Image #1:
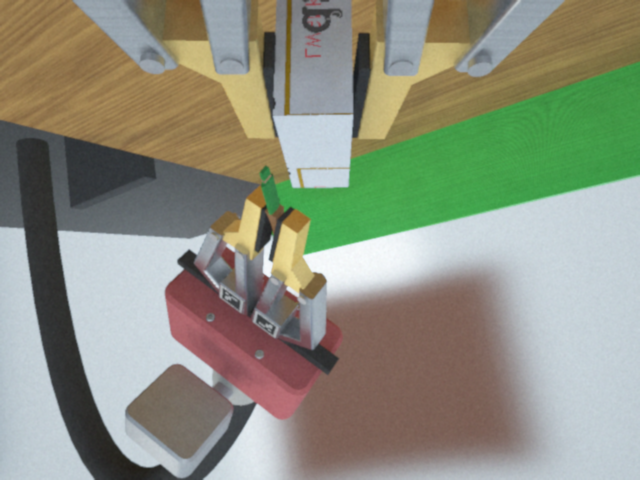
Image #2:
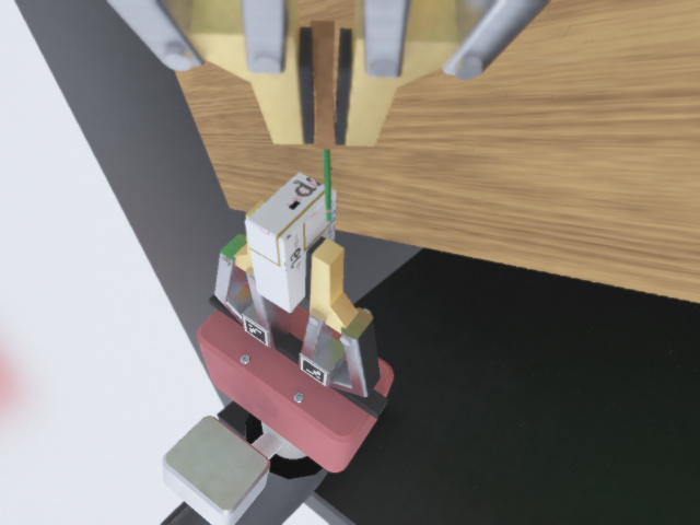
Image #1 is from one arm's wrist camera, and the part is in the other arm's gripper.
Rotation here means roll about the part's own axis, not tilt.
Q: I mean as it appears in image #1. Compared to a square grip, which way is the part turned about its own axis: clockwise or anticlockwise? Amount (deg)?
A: clockwise, 0.1°
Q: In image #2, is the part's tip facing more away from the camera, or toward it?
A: away
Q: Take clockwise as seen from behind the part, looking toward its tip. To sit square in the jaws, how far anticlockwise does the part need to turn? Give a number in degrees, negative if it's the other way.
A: -0.1
